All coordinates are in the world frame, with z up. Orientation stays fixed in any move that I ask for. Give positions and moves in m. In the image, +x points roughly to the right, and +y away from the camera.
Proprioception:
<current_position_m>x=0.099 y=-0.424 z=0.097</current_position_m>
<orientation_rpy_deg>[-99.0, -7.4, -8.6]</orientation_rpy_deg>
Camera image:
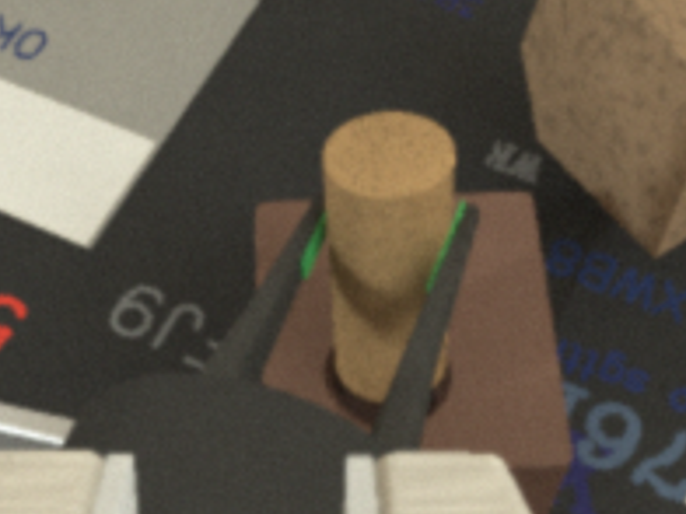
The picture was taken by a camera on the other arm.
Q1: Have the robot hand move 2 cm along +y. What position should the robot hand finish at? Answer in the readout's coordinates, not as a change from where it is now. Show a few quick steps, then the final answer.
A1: Now at x=0.099 y=-0.424 z=0.097
Move by x=0.000 y=0.020 z=0.000
x: 0.099 + 0.000 = 0.099
y: -0.424 + 0.020 = -0.404
z: 0.097 + 0.000 = 0.097
So: x=0.099 y=-0.404 z=0.097
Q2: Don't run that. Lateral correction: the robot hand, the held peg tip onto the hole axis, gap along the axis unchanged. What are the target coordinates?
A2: x=0.099 y=-0.425 z=0.097
